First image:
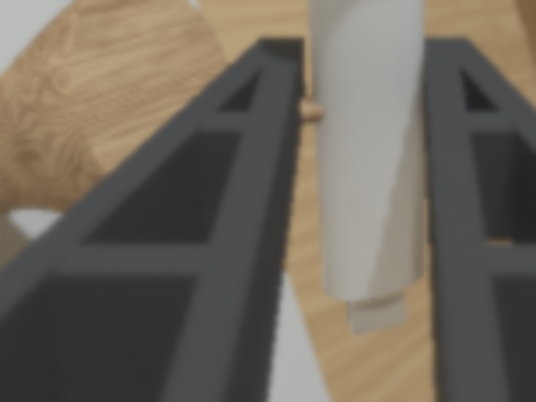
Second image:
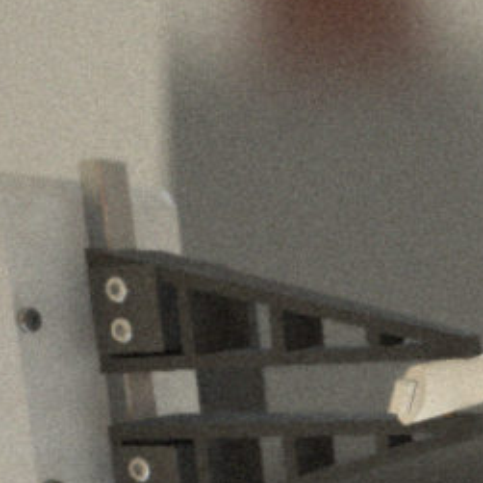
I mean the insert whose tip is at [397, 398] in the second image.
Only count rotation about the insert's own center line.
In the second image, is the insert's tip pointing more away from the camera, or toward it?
toward

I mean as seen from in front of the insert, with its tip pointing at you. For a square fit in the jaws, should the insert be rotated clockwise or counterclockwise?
counterclockwise
